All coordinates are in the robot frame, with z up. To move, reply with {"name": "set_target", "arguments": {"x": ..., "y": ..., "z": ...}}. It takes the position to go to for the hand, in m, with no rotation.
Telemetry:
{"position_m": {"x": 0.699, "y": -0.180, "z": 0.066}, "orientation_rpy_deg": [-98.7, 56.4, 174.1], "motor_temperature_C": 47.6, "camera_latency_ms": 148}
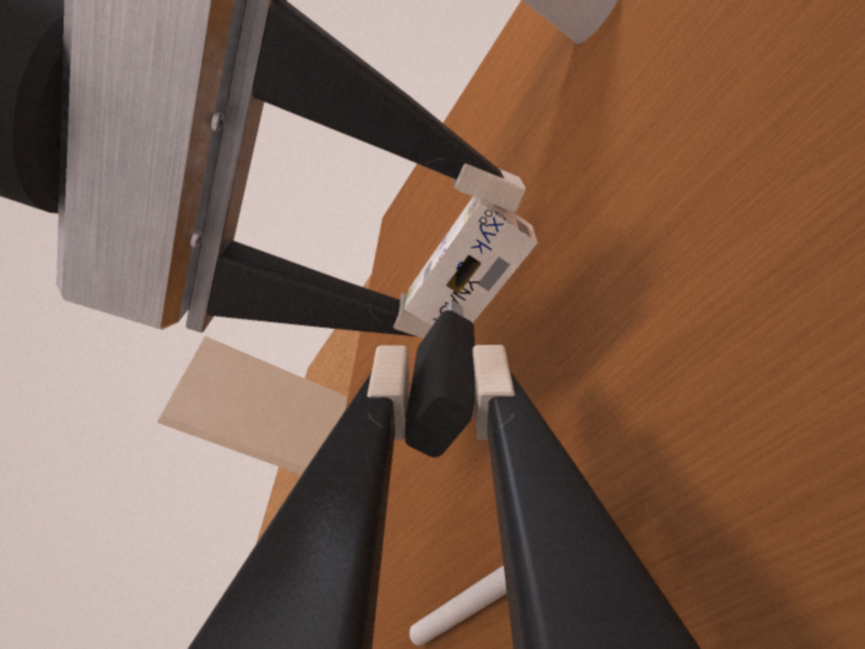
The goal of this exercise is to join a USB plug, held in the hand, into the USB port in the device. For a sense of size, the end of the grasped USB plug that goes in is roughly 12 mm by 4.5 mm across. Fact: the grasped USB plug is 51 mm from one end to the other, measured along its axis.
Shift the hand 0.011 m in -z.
{"name": "set_target", "arguments": {"x": 0.699, "y": -0.180, "z": 0.055}}
